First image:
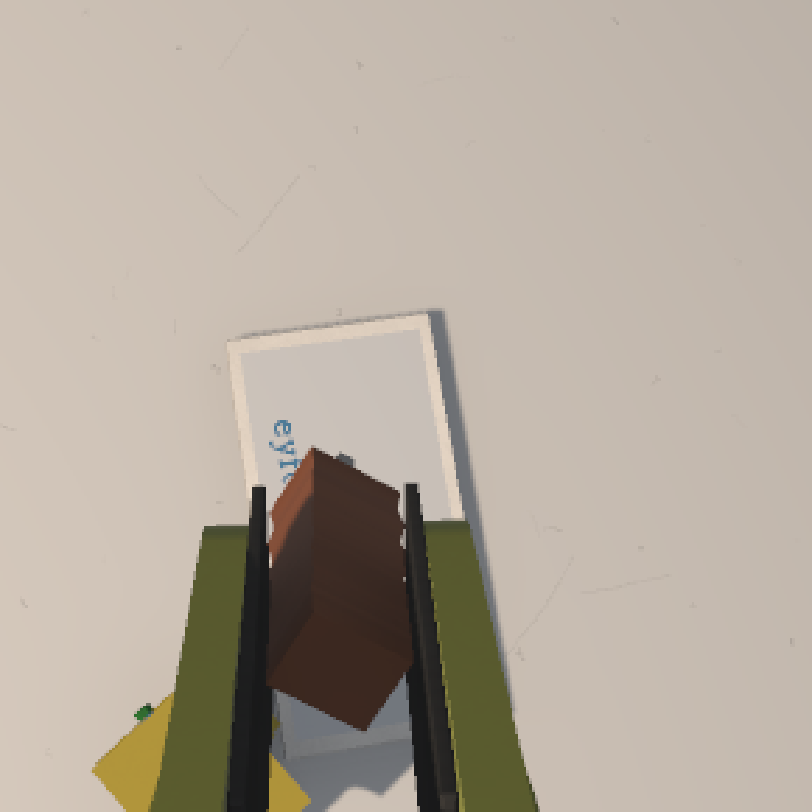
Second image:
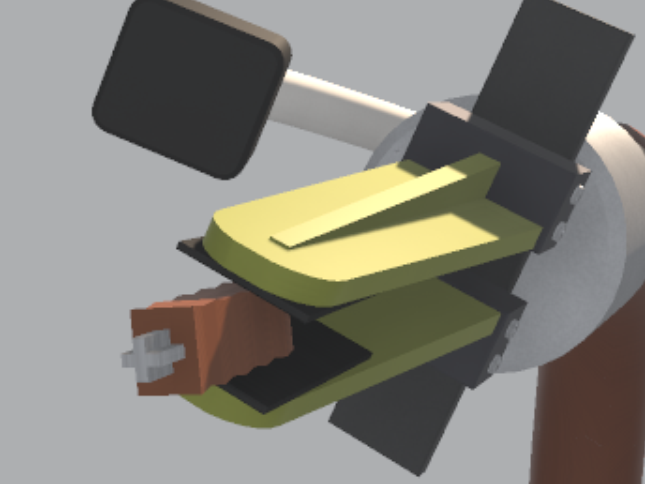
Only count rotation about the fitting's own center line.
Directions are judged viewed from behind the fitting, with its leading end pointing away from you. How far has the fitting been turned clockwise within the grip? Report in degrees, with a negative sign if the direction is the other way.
32
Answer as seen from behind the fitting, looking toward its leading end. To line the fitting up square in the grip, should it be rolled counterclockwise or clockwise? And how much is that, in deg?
32 degrees counterclockwise
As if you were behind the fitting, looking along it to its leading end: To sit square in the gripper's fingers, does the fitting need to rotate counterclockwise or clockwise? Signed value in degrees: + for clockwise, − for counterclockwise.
-32
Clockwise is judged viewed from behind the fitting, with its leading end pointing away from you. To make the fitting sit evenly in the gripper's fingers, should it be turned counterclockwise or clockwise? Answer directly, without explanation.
counterclockwise
